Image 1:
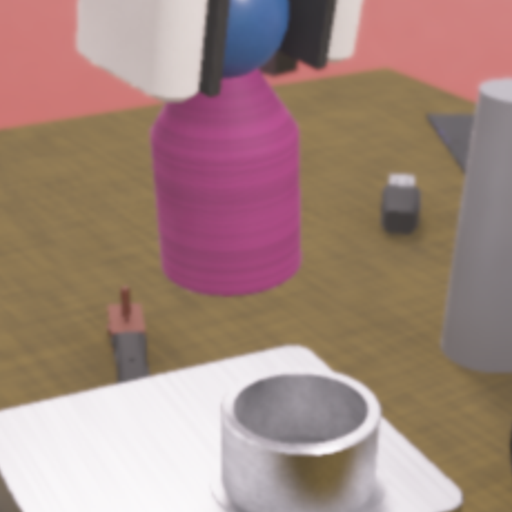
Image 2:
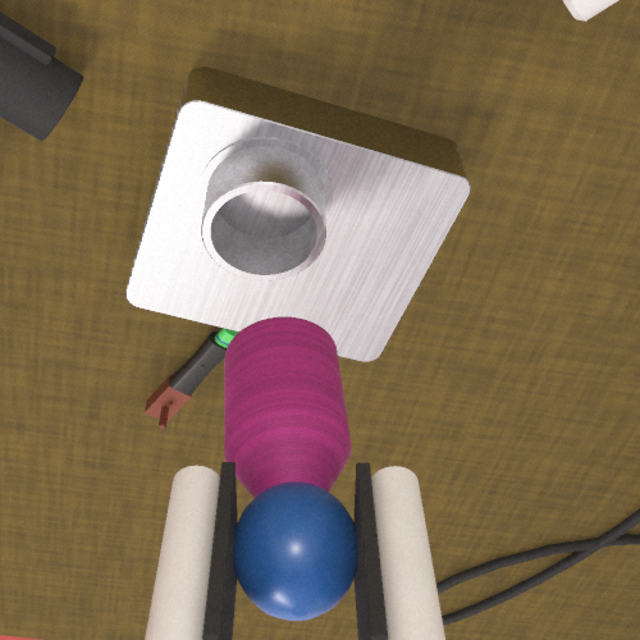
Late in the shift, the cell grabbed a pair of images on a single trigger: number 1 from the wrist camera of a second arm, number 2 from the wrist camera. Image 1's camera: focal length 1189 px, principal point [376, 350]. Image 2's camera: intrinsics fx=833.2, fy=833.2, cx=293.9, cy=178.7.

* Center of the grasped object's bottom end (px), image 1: [231, 263]
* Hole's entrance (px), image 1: [301, 407]
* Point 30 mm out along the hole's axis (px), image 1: [306, 256]
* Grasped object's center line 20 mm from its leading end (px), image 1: [226, 157]
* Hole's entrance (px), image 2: [263, 234]
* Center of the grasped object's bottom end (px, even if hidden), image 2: [281, 356]
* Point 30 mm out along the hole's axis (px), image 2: [258, 326]
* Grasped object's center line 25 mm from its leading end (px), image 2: [288, 452]
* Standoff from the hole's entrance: 25.3 mm
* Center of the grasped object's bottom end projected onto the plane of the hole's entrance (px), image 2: [282, 279]
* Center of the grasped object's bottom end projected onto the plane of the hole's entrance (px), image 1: [231, 387]

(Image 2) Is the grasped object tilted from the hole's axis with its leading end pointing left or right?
Left

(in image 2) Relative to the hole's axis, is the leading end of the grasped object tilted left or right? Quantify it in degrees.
4° left

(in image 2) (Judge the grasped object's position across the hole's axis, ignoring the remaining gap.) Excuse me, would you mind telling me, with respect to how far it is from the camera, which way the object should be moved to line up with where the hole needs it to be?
Nearer the camera

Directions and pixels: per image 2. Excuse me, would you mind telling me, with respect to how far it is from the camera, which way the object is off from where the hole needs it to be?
Too far from the camera
